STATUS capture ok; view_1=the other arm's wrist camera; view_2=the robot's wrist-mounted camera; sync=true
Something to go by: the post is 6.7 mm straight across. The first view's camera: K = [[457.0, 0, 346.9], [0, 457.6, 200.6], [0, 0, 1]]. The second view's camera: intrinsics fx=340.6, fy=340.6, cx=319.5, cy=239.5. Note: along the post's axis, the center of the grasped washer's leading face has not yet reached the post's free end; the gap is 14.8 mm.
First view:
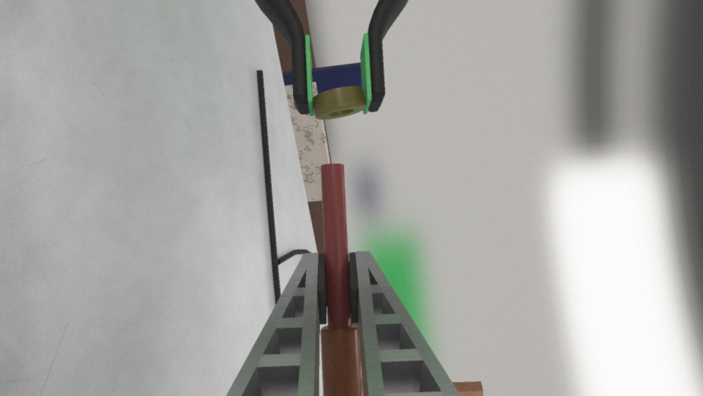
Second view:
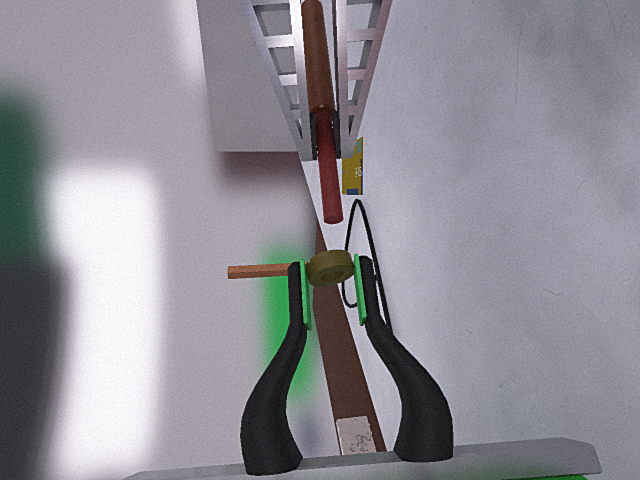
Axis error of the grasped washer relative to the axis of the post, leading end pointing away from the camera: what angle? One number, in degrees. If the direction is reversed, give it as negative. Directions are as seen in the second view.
5.8
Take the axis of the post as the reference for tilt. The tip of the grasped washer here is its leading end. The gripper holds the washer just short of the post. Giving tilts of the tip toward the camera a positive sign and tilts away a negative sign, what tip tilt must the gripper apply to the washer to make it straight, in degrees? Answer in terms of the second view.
+5.8°
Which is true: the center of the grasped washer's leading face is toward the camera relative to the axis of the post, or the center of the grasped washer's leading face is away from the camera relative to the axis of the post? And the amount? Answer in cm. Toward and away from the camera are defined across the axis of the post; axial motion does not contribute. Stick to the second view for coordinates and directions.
toward, 0.15 cm
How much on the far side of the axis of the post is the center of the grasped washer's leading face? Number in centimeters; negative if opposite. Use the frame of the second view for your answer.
-0.15
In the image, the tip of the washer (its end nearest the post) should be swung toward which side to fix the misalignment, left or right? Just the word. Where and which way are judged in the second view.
right
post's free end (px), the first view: (332, 165)
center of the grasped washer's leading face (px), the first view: (341, 113)
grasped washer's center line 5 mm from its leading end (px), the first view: (337, 95)
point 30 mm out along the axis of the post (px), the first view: (327, 64)
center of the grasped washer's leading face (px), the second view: (327, 260)
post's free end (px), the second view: (333, 219)
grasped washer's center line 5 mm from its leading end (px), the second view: (331, 275)
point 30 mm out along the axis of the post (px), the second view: (343, 308)
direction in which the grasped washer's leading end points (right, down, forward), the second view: [-0.24, -0.85, 0.48]
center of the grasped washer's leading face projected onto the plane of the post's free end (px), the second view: (324, 218)
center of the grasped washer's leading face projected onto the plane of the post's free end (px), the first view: (343, 164)
